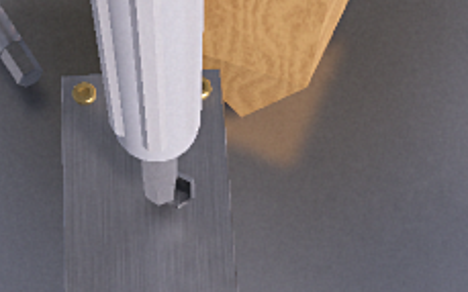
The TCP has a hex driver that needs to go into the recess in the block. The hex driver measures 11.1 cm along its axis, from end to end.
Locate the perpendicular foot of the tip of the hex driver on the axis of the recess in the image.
(176, 178)

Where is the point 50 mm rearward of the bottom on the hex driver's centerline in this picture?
(154, 98)

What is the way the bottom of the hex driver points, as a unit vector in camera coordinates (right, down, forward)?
[0.01, 0.37, 0.93]

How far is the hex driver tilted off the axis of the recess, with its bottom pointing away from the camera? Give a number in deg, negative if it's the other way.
2

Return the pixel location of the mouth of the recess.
(176, 189)

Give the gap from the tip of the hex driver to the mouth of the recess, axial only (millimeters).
6.1 mm

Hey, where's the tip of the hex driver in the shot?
(160, 190)

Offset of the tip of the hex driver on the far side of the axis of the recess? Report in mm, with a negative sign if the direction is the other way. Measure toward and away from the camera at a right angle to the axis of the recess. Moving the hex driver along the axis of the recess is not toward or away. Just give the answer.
-2.7

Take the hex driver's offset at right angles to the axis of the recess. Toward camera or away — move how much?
2.7 mm away from the camera.

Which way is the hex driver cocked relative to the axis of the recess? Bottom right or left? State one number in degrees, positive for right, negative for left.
0

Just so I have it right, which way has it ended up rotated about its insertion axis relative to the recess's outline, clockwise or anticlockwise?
Clockwise

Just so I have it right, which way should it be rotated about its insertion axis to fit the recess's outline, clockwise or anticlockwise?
Anticlockwise

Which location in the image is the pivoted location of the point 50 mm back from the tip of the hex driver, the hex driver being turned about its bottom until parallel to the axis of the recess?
(155, 89)
